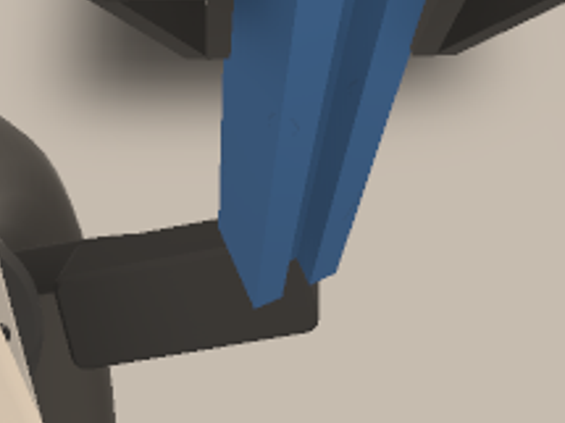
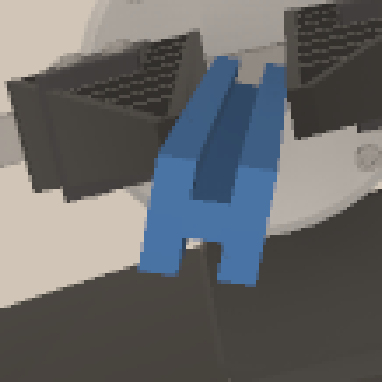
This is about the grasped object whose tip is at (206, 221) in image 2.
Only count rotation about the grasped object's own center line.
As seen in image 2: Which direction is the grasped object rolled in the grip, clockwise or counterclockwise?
Clockwise

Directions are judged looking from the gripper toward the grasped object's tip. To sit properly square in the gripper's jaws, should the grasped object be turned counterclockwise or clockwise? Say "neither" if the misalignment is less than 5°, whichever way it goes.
Clockwise

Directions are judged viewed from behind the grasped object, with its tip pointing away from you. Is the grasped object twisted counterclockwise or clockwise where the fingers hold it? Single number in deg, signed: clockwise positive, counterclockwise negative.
-22
